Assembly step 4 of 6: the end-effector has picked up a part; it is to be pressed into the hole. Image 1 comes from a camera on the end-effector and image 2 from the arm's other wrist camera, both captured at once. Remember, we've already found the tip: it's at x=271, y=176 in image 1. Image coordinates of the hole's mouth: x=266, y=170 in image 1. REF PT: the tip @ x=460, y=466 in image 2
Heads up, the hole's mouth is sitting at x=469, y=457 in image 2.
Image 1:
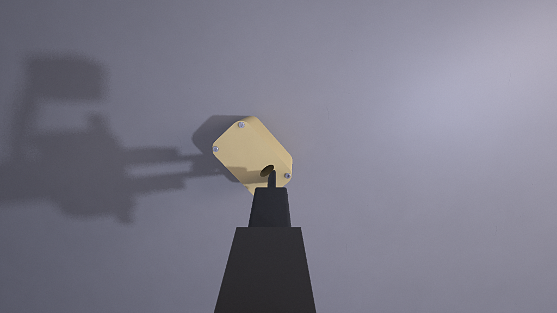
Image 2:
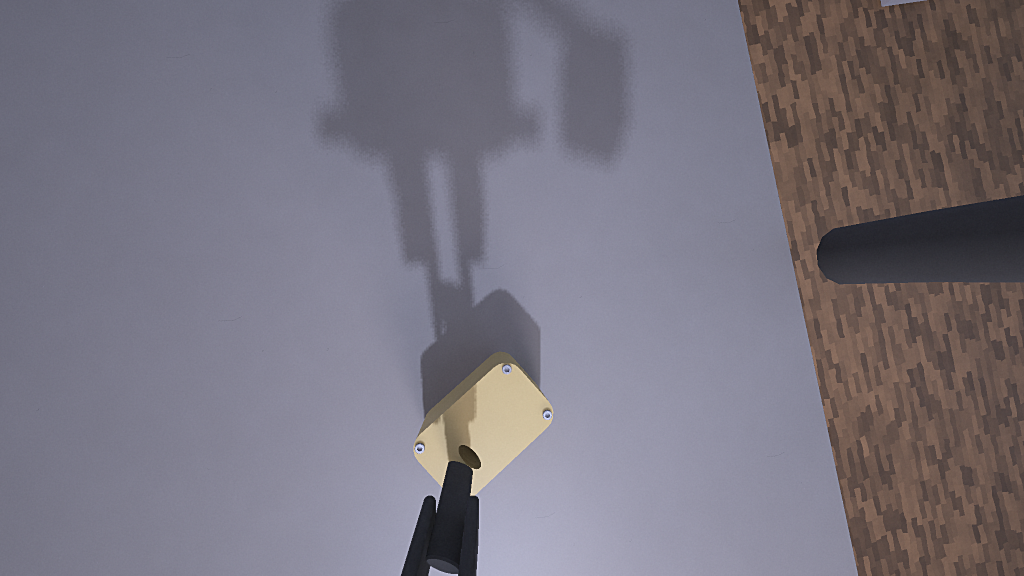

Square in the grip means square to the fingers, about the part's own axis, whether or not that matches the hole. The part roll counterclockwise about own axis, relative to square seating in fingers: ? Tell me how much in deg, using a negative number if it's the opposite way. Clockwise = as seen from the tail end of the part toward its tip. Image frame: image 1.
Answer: -22
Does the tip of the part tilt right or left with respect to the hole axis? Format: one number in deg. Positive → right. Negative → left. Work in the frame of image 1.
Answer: -6
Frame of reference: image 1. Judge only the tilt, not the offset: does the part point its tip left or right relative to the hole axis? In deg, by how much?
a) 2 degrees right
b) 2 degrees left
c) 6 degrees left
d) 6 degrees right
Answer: c
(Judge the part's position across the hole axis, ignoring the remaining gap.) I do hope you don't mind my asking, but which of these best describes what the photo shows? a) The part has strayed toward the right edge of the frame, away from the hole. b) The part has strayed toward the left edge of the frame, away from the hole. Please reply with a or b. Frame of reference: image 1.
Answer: a
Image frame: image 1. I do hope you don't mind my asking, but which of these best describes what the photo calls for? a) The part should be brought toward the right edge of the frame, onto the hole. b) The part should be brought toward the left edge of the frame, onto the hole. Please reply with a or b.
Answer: b
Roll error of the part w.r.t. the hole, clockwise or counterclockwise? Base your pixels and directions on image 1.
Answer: Counterclockwise
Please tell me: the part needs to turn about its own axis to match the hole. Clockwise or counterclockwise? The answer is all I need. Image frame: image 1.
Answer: Clockwise
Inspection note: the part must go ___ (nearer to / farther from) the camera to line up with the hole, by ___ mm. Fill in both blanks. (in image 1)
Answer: Nearer to, 3 mm
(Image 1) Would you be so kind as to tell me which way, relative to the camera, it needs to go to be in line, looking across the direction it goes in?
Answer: Toward the camera
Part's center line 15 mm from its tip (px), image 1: x=271, y=183
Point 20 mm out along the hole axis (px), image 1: x=263, y=179
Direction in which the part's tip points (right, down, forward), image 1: [-0.02, -0.34, 0.94]
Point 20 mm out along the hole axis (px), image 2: x=469, y=473
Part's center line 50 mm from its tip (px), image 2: x=449, y=531
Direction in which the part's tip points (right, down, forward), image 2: [-0.04, -0.07, 1.00]
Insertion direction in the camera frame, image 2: [-0.09, 0.03, 1.00]
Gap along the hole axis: 1 mm
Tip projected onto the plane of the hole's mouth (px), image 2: x=460, y=465
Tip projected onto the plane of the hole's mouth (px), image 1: x=271, y=175
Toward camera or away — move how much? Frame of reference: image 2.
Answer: 5 mm toward the camera.
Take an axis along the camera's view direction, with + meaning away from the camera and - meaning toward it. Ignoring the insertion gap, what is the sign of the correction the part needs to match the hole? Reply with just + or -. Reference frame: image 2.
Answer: -
